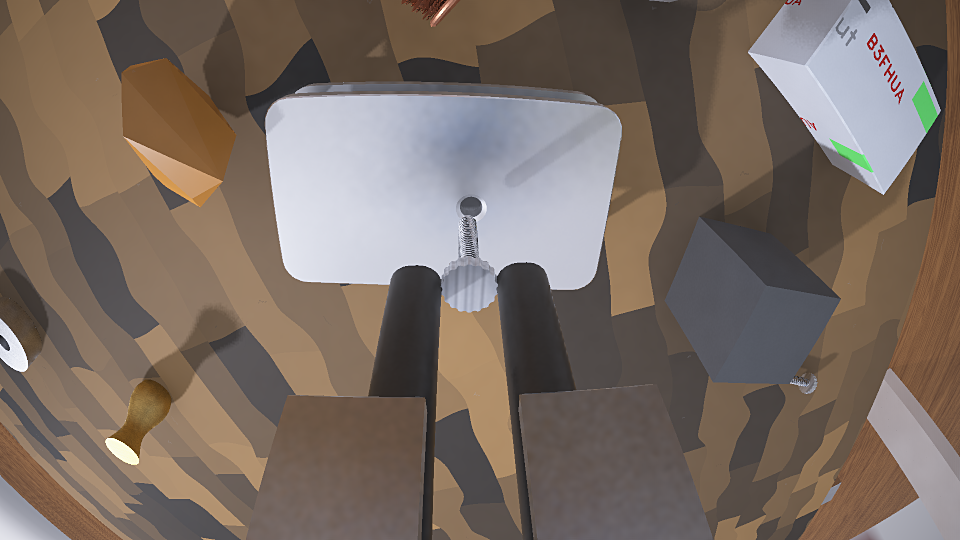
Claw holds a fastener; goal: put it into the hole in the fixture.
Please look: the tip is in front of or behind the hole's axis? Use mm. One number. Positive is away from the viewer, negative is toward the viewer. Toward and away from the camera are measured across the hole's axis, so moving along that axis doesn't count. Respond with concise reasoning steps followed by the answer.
Tip at (467, 223), hole at (471, 208)
Gap along the axis ≈ 7.7 mm
Pushed straight in, it lands at (467, 211)
Its miss has a component of 3.0 px away from the viewer
Scale that way ≈ 3.22 px/mm
Offset = 3.0 / 3.22 = 0.9 mm
So: 0.9

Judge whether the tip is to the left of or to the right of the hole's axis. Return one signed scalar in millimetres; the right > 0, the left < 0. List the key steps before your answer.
Tip at (467, 223), hole at (471, 208)
Gap along the axis ≈ 7.7 mm
Pushed straight in, it lands at (467, 211)
Its miss has a component of 4.0 px to the left
Scale that way ≈ 3.52 px/mm
Offset = 4.0 / 3.52 = 1.1 mm
So: -1.1

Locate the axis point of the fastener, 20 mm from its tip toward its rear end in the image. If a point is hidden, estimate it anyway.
(468, 259)

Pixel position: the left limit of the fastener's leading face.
(458, 223)

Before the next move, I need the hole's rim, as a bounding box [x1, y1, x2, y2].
[459, 198, 482, 218]

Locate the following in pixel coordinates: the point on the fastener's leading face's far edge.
(467, 231)

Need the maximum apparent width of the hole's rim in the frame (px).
23

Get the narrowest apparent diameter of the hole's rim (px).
21

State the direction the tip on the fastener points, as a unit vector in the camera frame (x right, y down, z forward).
[-0.04, -0.51, 0.86]

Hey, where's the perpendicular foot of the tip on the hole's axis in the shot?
(471, 219)
